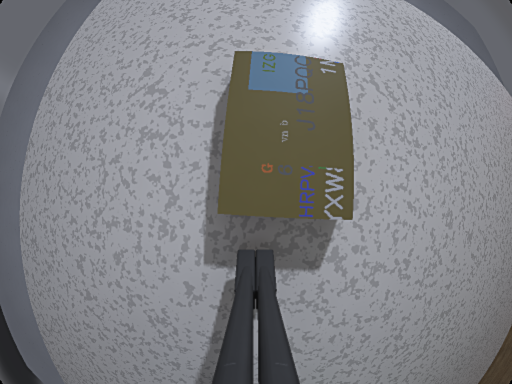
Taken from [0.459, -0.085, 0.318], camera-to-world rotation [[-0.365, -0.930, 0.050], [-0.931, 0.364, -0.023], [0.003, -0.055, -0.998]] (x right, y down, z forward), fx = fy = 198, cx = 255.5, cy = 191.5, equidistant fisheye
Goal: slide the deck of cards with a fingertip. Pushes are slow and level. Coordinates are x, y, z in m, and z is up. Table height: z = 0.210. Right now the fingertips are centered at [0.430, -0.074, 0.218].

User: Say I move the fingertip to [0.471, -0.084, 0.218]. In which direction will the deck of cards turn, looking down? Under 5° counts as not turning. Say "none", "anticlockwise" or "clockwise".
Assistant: clockwise

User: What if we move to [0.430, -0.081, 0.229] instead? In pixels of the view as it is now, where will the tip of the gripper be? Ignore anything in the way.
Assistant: [269, 263]

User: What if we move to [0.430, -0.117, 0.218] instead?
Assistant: [330, 230]
